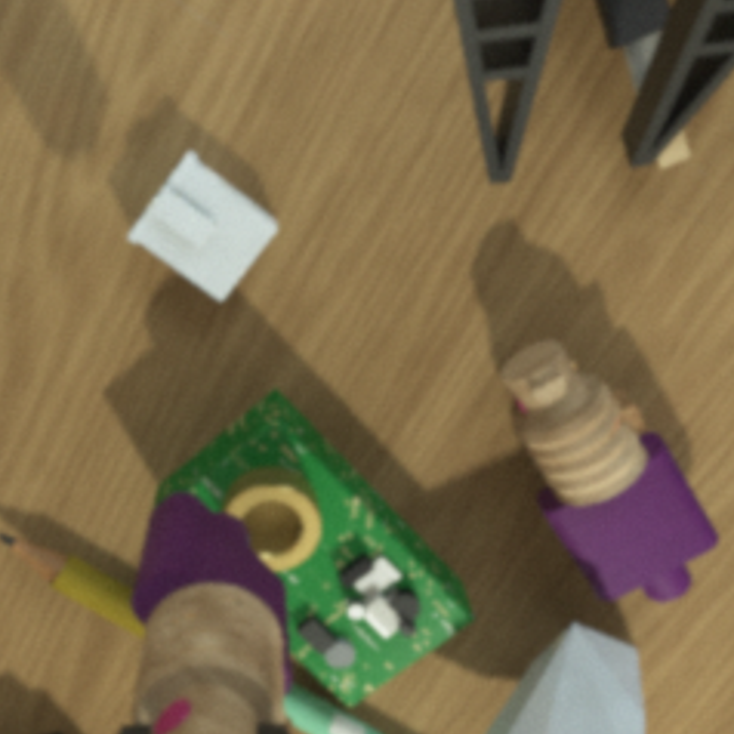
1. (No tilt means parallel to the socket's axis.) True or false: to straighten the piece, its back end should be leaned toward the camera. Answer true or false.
false
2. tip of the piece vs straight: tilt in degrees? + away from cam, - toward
+2°
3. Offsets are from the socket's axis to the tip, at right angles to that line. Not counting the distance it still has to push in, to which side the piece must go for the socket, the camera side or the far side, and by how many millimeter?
To the far side, 9 mm.
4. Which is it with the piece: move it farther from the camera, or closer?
Move it farther from the camera, 9 mm.
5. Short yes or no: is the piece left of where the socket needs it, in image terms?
Yes
